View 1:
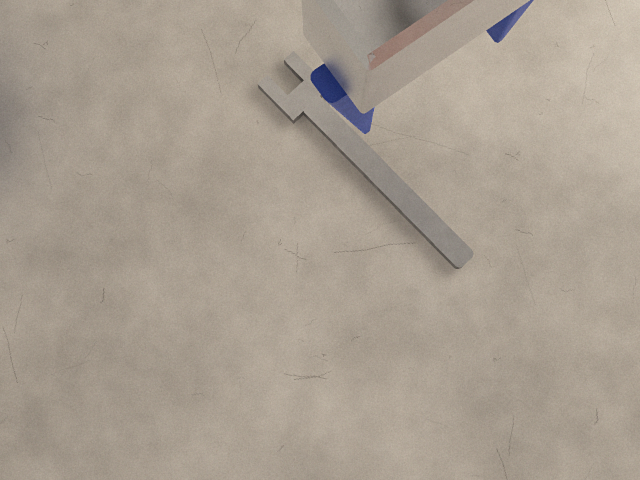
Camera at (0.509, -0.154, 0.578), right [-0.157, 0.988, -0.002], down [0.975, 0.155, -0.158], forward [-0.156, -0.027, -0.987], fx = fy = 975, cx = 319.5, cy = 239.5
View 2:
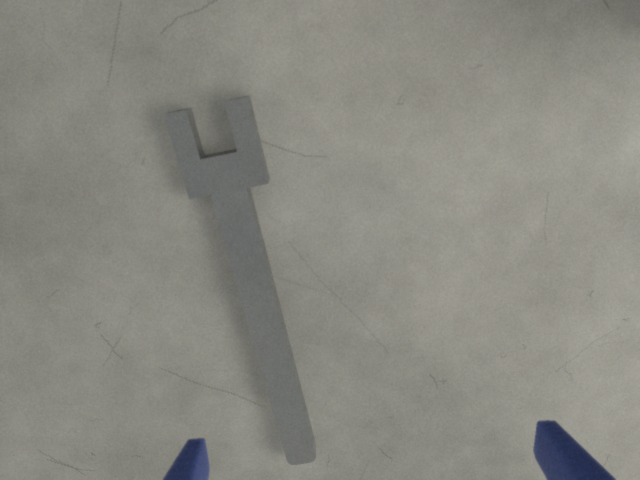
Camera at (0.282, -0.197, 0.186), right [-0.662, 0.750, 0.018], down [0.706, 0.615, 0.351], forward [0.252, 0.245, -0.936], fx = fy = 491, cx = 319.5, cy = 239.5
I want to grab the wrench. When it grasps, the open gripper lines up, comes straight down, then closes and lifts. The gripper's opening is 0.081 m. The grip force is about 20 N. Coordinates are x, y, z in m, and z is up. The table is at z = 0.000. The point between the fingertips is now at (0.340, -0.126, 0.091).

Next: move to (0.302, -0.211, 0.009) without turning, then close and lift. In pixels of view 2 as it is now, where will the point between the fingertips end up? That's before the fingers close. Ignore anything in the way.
(238, 72)

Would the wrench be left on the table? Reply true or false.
true

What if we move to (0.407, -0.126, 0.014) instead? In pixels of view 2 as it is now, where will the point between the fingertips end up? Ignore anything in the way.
(242, 406)
